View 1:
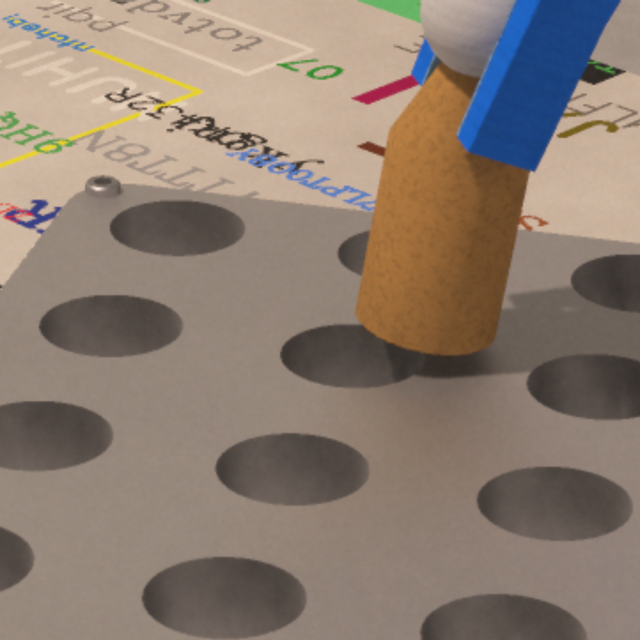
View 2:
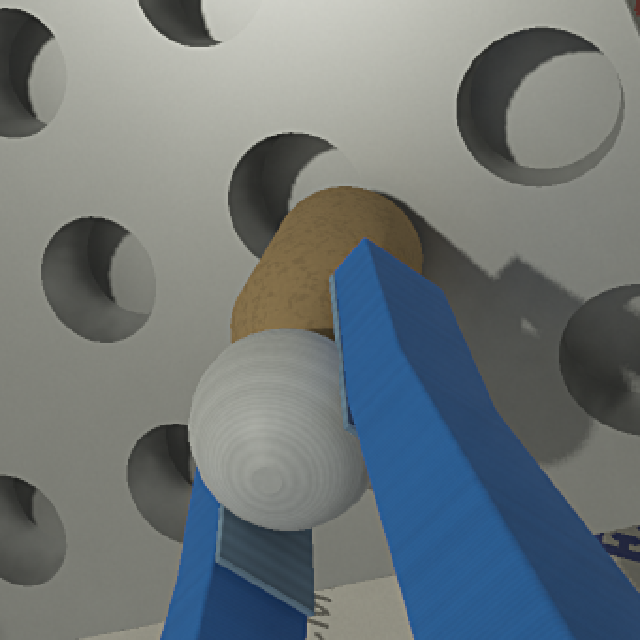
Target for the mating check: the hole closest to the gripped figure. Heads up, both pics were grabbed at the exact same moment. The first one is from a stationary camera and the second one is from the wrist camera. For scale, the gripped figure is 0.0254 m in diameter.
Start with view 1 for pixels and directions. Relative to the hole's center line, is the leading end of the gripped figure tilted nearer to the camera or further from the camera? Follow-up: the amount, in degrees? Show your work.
If it were straight, the gripped figure would be seen about 64° from end-on
It's seen about 67° from end-on
Its back end leans 67 - 64 = 3° further from the camera, so its leading end points nearer to the camera
Final answer: 3° nearer

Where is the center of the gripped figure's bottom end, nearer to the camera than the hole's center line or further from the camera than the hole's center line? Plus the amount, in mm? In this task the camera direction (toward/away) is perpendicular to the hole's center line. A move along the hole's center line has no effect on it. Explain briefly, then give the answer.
View 1: leading end at [425, 325], hole at [352, 355]
View 2: leading end at [347, 256], hole at [294, 203]
Let g be the gap along the axis, d the offset away from view 1's camera, and s the offset to the right in view 1
s ≈ 12.7 mm
In view 1 it looks 5.8 mm out along the axis: 0.9 g + 0.44 d = 5.8
In view 2 it looks -2.6 mm out along the axis: 0.34 g - 0.94 d - 0.01 s = -2.6
Solving: g = 4.4 mm, d = 4.2 mm
Final answer: 4.2 mm further

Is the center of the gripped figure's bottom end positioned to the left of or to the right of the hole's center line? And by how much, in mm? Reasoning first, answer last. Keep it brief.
Leading end at [425, 325], hole at [352, 355]
Gap along the axis ≈ 4.4 mm
Pushed straight in, it lands at [424, 347]
Its miss has a component of 71.2 px to the right
Scale that way ≈ 5.61 px/mm
Offset = 71.2 / 5.61 = 12.7 mm
Final answer: 12.7 mm right

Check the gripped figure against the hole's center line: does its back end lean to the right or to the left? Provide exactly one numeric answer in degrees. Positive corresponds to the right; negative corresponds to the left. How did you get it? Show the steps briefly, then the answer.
Leading end at [425, 325]
50 mm back along its center line: [477, 62]
If it were straight, that would be at [435, 61]
The difference has a component of 42.1 px to the right
At about 5.84 px/mm, that's 42.1 / 5.84 = 7.2 mm
Its back end leans asin(7.2 / 50) = 8° that way, so its leading end points to the left
Final answer: 8
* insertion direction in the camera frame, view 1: [-0.03, 0.86, 0.51]
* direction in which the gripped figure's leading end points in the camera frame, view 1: [-0.18, 0.86, 0.47]
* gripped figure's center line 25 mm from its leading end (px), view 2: [327, 312]
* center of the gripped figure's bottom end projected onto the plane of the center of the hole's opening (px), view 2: [353, 250]

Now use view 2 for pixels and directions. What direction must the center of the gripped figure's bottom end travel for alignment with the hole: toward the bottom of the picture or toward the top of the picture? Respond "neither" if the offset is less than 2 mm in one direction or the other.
up
